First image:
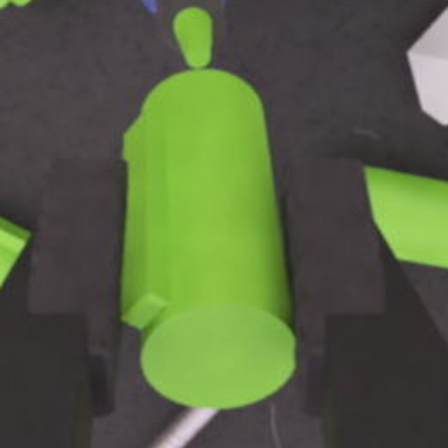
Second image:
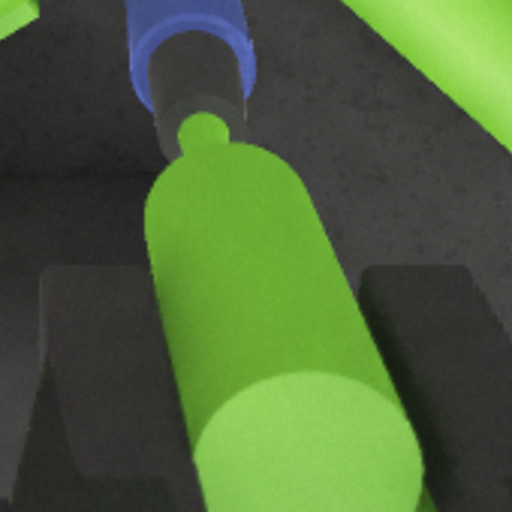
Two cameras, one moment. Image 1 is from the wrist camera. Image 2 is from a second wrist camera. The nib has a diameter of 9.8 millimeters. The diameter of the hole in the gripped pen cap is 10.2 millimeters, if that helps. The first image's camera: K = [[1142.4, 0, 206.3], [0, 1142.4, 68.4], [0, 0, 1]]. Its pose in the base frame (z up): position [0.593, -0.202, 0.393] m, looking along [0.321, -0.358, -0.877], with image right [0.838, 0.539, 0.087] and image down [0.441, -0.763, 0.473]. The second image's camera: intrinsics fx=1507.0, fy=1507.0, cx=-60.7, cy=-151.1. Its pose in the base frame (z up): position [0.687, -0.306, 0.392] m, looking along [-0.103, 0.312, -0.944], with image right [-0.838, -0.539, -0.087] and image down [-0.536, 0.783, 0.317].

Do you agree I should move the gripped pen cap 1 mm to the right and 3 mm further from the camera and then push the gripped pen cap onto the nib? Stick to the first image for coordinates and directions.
No. That move goes the wrong way. Tilt the gripped pen cap's rear end 3° to the right and 6° nearer to the camera, pivoting on its leading end. Move the gripped pen cap 1 mm to the right and 3 mm nearer to the camera. Then guide it straight on.

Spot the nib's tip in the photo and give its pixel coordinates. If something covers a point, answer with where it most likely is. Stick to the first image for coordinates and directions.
[198, 57]

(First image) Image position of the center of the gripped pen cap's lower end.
[201, 117]

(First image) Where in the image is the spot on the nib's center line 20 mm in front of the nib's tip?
[213, 144]

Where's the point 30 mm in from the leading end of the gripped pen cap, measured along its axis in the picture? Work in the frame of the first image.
[216, 311]

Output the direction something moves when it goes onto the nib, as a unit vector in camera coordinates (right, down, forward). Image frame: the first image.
[-0.09, -0.47, 0.88]

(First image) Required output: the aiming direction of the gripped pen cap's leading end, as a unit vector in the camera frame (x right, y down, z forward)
[-0.05, -0.57, 0.82]

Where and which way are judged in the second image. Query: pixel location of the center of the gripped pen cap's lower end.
[227, 218]

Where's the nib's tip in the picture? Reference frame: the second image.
[211, 184]

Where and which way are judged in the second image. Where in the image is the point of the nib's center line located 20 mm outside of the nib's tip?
[232, 316]

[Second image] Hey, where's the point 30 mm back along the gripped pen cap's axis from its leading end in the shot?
[290, 423]

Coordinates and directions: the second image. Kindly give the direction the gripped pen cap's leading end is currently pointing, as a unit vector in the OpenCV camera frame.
[0.05, -0.21, 0.98]

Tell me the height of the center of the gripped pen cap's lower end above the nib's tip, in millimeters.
10 mm

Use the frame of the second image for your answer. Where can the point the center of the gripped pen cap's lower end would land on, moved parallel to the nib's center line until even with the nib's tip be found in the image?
[217, 158]

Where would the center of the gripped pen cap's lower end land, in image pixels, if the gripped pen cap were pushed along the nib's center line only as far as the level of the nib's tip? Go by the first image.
[195, 76]
